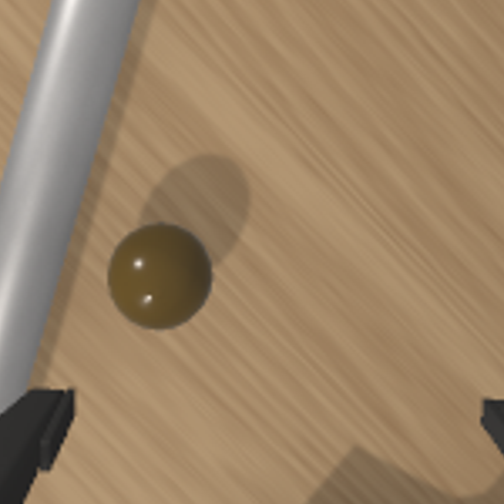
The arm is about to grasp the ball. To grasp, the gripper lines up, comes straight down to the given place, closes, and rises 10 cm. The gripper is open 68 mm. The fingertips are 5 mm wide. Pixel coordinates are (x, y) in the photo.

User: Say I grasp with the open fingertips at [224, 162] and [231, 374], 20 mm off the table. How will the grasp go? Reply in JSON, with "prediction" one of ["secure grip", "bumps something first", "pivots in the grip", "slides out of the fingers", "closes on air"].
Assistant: {"prediction": "closes on air"}
